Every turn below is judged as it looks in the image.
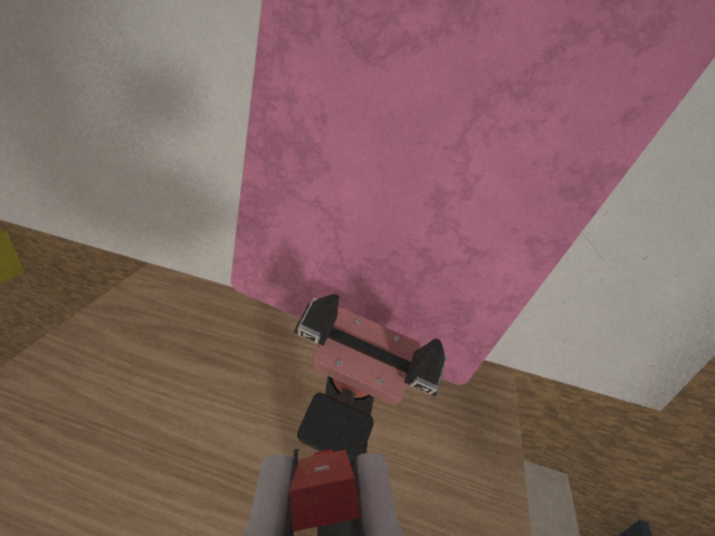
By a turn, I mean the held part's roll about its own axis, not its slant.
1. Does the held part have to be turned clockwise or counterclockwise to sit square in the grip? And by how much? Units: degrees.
Clockwise, 9.4°
